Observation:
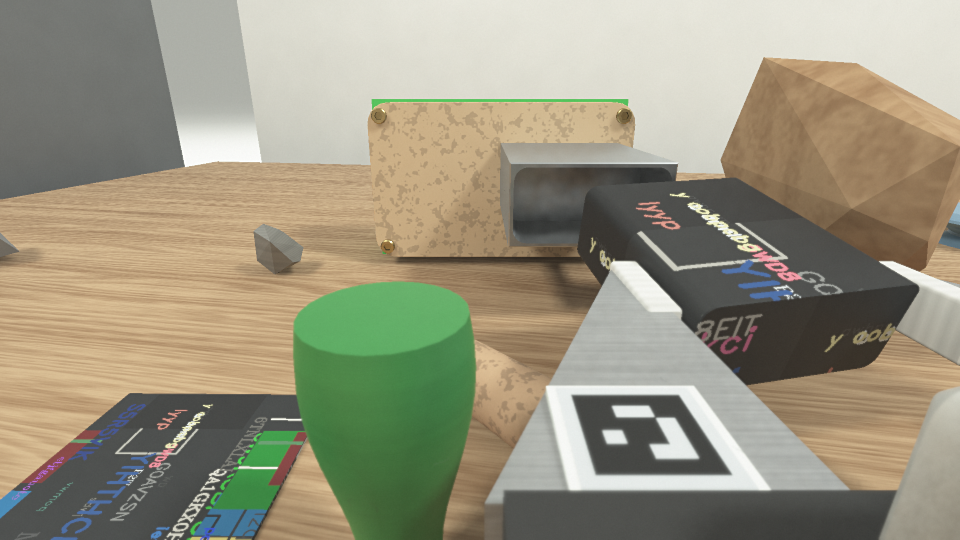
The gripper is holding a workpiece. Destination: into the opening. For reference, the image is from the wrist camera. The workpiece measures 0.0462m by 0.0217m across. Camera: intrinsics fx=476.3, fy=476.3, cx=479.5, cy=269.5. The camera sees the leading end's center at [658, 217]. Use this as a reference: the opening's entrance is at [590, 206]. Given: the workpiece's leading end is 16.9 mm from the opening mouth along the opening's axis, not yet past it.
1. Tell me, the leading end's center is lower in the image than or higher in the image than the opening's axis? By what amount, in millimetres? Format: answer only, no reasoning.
Higher, 0.4 mm
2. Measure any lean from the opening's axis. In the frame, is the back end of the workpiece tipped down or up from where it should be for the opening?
down
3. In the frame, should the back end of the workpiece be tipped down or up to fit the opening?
up
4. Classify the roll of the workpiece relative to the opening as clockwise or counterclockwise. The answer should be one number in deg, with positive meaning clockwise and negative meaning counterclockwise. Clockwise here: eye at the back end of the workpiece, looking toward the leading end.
0.0
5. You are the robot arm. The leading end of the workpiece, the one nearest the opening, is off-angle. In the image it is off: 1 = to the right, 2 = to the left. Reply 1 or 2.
2
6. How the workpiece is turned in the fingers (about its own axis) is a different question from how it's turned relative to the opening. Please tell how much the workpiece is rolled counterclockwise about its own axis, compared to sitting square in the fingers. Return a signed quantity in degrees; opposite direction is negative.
-1.4
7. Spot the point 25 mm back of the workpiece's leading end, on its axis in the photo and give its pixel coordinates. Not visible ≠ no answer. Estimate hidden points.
[712, 265]
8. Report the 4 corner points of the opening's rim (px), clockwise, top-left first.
[514, 167], [673, 167], [663, 243], [512, 243]
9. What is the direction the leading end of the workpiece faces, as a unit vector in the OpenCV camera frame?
[-0.20, -0.54, 0.82]
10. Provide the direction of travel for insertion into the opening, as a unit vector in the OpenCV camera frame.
[0.00, -0.34, 0.94]
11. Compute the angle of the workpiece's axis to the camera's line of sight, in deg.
41.5 deg
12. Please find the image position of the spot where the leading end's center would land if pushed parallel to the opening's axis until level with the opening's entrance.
[639, 204]
